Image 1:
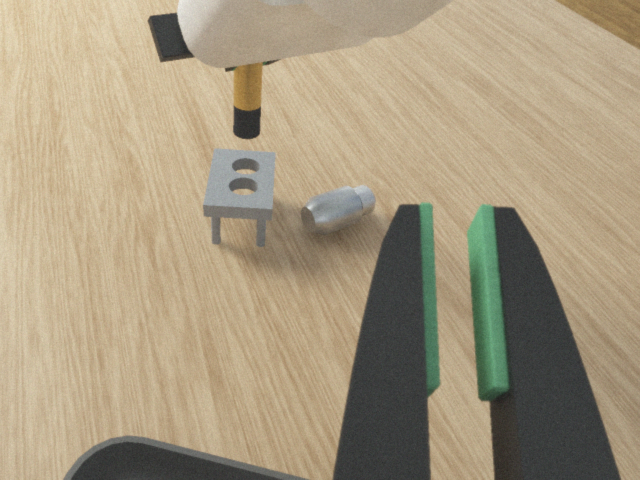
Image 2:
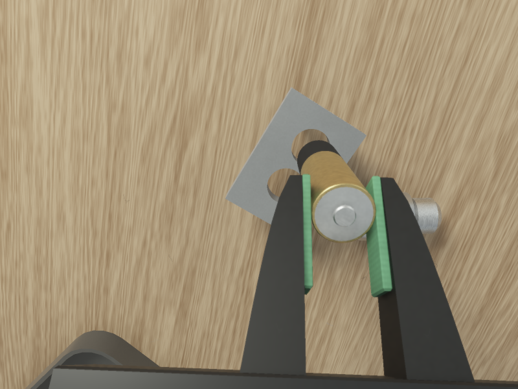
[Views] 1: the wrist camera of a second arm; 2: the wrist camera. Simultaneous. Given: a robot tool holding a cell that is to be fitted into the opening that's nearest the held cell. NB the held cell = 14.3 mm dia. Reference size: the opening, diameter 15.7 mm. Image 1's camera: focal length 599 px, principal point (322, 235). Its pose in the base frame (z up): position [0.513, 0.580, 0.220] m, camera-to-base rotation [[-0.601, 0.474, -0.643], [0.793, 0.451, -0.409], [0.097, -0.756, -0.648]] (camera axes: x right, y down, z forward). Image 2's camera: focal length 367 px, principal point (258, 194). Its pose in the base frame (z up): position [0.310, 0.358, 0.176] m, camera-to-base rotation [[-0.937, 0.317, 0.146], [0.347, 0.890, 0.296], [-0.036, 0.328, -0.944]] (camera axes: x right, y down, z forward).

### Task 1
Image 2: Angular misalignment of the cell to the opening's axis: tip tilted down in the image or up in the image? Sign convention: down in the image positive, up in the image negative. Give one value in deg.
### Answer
0
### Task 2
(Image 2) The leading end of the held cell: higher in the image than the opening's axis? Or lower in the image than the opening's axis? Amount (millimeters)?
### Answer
0 mm
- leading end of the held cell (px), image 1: (246, 132)
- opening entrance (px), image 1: (245, 166)
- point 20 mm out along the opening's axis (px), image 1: (246, 134)
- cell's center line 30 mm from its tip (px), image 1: (247, 80)
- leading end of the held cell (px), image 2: (317, 160)
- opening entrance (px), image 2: (310, 148)
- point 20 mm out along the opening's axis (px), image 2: (316, 160)
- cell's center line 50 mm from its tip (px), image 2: (343, 214)
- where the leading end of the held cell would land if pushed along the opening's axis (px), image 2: (311, 147)
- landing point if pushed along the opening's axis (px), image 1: (246, 165)
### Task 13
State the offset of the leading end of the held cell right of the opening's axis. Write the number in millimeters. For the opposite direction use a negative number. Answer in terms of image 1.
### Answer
0
